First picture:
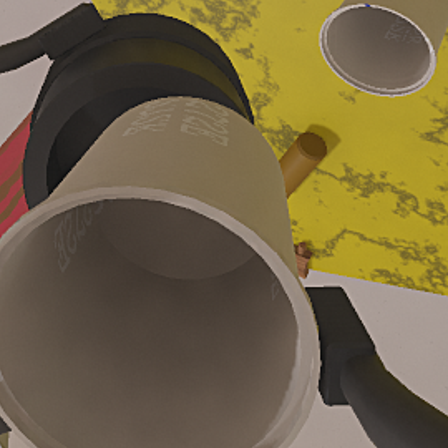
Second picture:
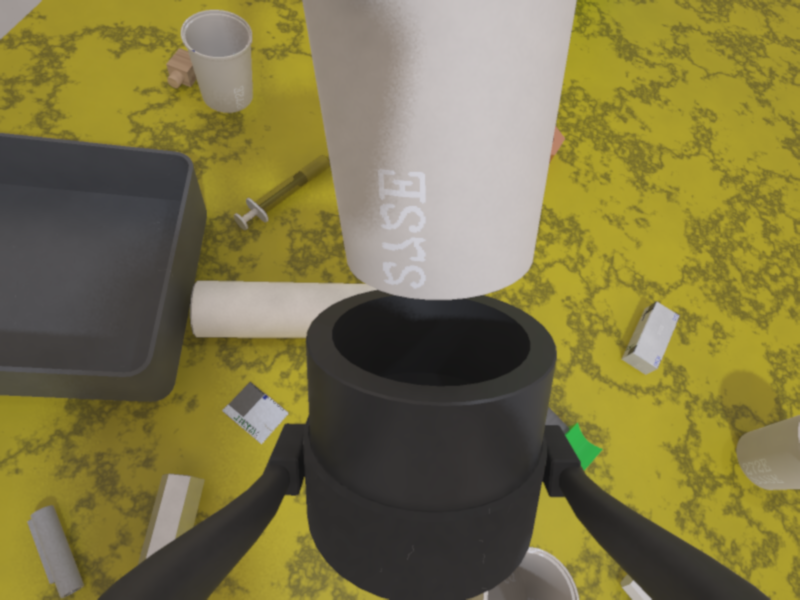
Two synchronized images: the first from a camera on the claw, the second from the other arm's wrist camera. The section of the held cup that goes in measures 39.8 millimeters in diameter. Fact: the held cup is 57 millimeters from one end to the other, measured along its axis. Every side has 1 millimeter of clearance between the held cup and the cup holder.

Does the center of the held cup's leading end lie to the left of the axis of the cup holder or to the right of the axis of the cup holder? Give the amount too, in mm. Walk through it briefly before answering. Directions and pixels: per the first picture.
Leading end at (183, 192), cup holder at (141, 179)
Gap along the axis ≈ 15.1 mm
Pushed straight in, it lands at (179, 165)
Its miss has a component of 38.9 px right
Scale that way ≈ 4.62 px/mm
Offset = 38.9 / 4.62 = 8.4 mm
So: right, 8.4 mm

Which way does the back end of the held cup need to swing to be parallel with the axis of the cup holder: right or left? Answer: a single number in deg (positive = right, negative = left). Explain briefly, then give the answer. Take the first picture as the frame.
Leading end at (183, 192)
50 mm back along its center line: (145, 324)
If it were straight, that would be at (199, 325)
The difference has a component of 53.9 px left
At about 6.9 px/mm, that's 53.9 / 6.9 = 7.8 mm
Its back end leans asin(7.8 / 50) = 9° that way, so its leading end points right
So: +9

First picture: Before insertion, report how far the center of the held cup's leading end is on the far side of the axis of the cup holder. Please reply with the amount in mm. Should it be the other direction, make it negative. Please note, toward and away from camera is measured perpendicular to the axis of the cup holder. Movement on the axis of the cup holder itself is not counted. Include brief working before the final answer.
The first picture: leading end at (183, 192), cup holder at (141, 179)
The second picture: leading end at (438, 251), cup holder at (430, 332)
Let g be the gap along the axis, d the offset away from the first picture's camera, and s the offset to the right in the first picture
s ≈ 8.4 mm
In the first picture it looks 2.5 mm out along the axis: 0.37 g + 0.93 d - 0.06 s = 2.5
In the second picture it looks 17.5 mm out along the axis: 0.89 g - 0.18 d + 0.42 s = 17.5
Solving: g = 15.1 mm, d = -2.8 mm
So: -2.8
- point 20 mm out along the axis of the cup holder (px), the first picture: (141, 217)
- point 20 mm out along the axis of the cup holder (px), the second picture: (436, 242)
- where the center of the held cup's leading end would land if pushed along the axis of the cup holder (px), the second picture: (434, 314)

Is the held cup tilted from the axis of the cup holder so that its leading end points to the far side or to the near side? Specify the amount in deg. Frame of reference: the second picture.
far side, 8°

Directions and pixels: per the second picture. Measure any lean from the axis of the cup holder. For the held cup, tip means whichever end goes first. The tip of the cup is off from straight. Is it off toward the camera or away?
away

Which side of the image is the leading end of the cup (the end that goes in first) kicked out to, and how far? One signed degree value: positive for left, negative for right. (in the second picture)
-4°

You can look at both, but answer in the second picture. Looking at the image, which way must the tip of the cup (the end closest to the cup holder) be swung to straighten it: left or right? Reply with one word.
left
